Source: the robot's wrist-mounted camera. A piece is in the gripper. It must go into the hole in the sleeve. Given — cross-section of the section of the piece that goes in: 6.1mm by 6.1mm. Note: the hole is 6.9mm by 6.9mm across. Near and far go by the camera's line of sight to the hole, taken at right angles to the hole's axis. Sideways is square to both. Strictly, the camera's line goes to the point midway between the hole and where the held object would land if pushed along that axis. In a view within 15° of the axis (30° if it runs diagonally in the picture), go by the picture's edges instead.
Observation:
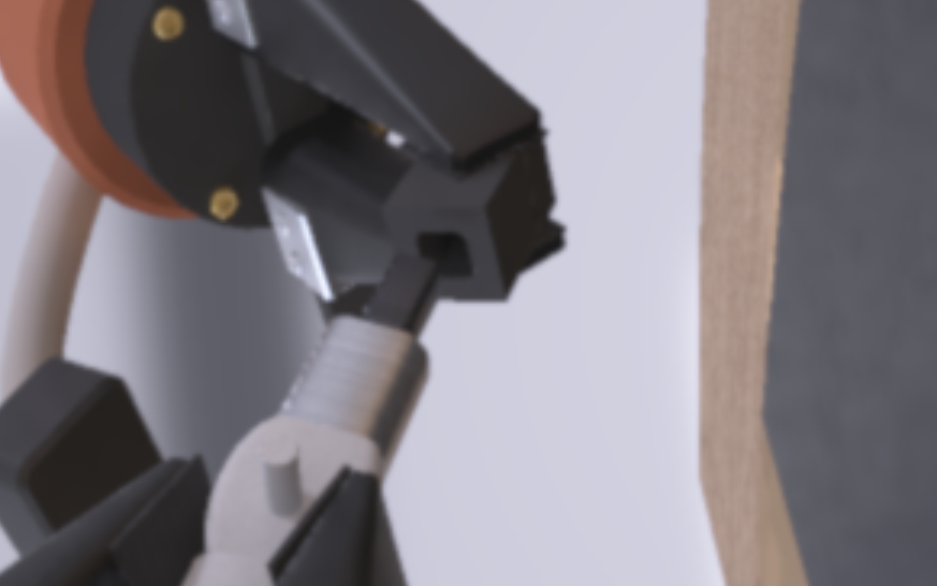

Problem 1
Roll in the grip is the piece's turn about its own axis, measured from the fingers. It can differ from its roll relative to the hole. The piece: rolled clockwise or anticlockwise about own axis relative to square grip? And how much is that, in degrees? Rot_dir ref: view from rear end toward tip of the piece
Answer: Clockwise, 18 deg

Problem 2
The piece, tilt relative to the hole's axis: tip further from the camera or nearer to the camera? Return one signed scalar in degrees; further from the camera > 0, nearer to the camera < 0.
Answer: -1

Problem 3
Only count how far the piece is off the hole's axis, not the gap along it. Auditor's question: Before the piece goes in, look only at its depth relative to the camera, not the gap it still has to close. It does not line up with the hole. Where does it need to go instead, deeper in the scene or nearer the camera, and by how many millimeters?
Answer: Deeper in the scene, 2 mm

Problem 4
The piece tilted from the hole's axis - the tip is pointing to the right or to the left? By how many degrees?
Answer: Left, 2 deg

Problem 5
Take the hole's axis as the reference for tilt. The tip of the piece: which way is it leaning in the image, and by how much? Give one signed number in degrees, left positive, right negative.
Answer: 2°

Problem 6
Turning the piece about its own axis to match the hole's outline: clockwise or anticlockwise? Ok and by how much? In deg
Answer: Anticlockwise, 18 deg

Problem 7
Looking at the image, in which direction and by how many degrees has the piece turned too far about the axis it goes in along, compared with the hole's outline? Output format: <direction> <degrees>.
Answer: clockwise 18

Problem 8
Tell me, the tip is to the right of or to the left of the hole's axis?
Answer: Left

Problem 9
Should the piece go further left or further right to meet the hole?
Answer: right
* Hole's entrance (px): (444,255)
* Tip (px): (417,276)
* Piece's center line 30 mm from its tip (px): (324,464)
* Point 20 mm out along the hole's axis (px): (384,360)
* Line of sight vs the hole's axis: 41 deg
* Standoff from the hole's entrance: 8 mm
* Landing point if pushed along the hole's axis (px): (439,239)
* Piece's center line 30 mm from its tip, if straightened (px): (315,455)
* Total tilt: 3 deg
